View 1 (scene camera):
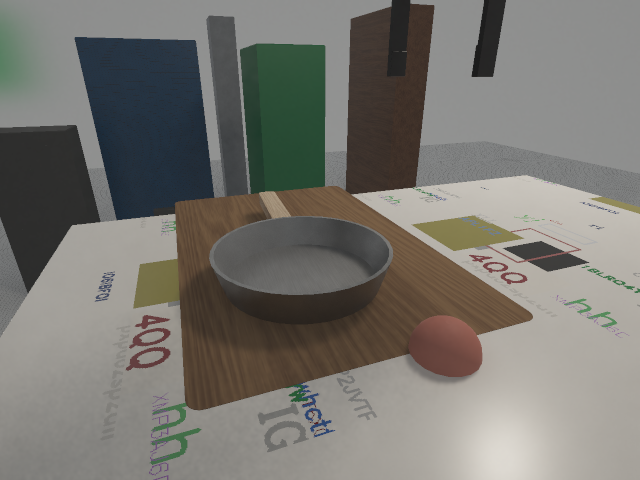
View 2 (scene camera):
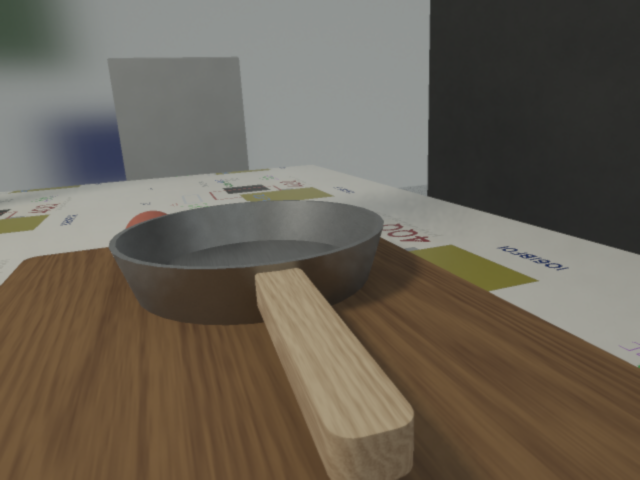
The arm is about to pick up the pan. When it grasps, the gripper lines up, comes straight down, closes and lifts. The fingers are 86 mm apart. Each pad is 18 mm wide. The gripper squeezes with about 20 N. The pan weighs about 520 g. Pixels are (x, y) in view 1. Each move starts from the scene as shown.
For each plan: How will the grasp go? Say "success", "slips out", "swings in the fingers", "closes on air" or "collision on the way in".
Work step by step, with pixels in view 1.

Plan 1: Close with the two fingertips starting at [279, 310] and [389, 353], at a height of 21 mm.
Way in: a finger hits the pan at [280, 293].
Answer: collision on the way in

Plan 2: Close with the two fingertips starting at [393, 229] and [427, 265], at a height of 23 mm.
Way in: clear.
Between the pads: nothing. They close 16 mm to the side of it.
Answer: closes on air
